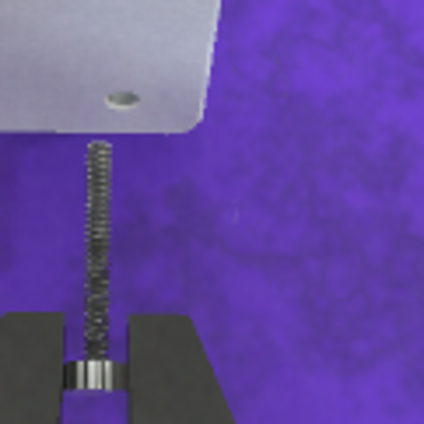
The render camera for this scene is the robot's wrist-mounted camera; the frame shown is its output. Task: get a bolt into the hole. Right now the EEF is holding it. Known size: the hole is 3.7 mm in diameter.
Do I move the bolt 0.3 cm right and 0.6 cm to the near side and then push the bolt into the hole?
No. That move goes the wrong way. Swing the bolt's tail end 10° to the near side, pivoting on its tip. Shift the bolt 0.3 cm right and 0.6 cm to the far side. Then push it straight in.

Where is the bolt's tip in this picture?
[99, 145]

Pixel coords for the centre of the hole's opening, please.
[123, 101]

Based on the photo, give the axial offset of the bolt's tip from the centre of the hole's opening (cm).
0.8
